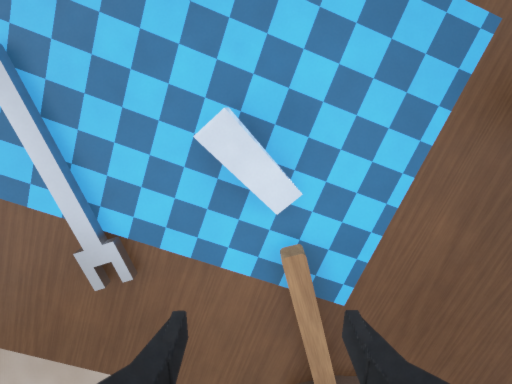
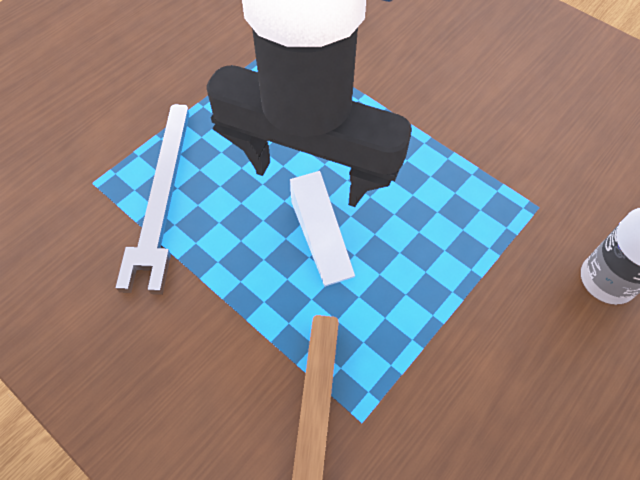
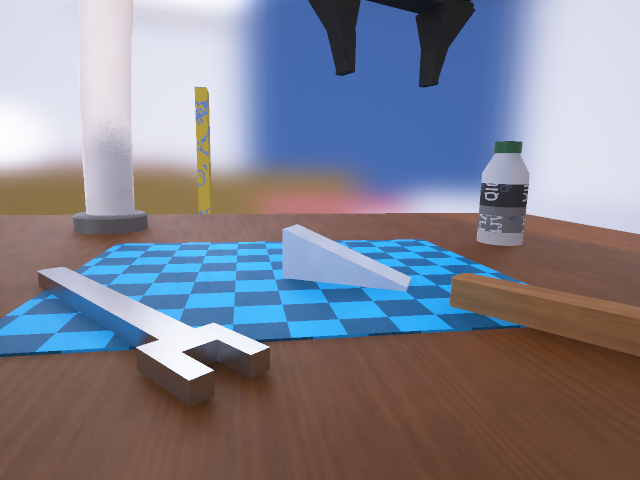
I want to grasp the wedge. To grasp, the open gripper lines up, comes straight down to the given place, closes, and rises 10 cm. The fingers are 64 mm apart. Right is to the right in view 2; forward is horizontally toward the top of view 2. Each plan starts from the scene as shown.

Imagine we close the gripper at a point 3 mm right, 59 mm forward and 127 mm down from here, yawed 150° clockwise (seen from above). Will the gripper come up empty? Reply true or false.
false

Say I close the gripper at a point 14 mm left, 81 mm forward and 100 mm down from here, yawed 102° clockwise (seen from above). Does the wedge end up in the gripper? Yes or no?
No

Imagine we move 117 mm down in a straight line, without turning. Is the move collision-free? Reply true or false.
true

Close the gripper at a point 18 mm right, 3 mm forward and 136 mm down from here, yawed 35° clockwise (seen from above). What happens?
A finger hits the wedge on the way in.

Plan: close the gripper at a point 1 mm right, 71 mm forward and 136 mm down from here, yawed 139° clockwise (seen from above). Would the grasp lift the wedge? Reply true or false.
true

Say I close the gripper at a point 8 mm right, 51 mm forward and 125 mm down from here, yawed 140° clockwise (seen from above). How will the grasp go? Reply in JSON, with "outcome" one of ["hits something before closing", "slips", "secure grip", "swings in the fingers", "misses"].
{"outcome": "secure grip"}

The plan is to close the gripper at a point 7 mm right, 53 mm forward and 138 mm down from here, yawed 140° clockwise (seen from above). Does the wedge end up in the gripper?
Yes.

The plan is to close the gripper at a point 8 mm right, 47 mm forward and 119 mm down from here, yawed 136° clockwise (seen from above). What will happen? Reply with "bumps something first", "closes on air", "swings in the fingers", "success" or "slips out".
success

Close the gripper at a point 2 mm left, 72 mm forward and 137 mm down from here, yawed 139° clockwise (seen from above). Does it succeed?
Yes
